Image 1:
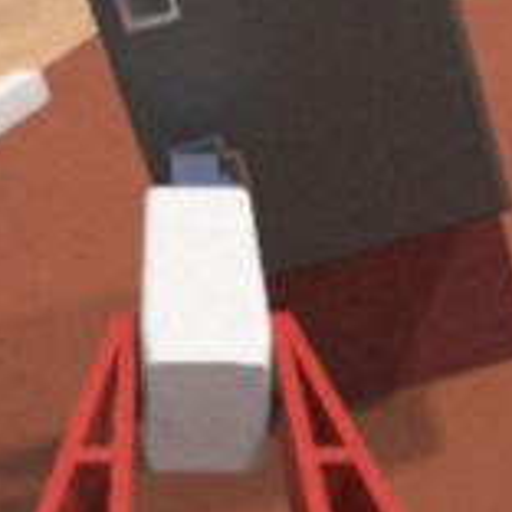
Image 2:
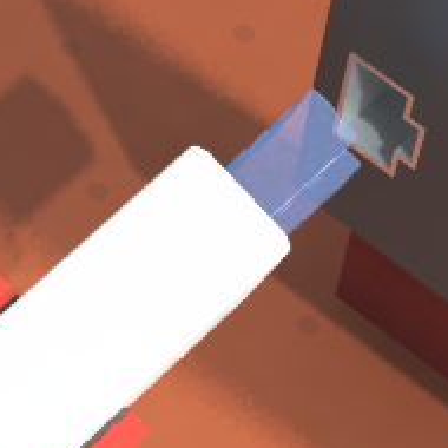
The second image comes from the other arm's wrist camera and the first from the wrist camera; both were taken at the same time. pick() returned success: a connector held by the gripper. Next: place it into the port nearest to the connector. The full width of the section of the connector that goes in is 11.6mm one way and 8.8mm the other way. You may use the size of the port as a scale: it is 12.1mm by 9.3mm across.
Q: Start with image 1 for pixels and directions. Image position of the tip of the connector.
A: (194, 189)
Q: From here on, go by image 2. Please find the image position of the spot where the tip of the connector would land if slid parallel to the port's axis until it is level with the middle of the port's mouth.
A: (365, 90)
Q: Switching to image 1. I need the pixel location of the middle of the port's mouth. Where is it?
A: (206, 180)
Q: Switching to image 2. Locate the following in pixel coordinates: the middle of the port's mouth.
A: (372, 115)
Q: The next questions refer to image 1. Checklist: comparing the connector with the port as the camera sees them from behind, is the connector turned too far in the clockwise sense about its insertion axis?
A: Yes
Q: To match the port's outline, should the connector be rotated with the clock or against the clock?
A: against
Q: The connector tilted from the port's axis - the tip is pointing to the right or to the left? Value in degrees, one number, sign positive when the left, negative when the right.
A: 0
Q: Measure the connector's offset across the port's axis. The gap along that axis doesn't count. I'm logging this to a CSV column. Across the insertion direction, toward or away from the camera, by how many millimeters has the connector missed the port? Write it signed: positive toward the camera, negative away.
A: 2
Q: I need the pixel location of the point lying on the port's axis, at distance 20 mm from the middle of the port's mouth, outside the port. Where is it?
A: (211, 241)
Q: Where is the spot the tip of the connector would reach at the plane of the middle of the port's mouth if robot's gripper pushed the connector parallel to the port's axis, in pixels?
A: (192, 167)
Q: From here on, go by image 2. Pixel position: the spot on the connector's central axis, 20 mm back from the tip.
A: (189, 250)
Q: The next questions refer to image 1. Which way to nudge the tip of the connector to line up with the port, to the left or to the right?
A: Right
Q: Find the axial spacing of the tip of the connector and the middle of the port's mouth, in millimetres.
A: 8 mm
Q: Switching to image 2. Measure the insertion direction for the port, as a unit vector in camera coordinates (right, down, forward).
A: [0.67, -0.64, 0.37]
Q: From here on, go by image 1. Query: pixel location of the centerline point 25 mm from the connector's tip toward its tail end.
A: (198, 273)
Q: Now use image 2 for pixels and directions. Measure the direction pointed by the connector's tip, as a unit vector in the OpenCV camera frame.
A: [0.67, -0.64, 0.37]
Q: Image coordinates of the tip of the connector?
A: (316, 134)
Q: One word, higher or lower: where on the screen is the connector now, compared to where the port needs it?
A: higher
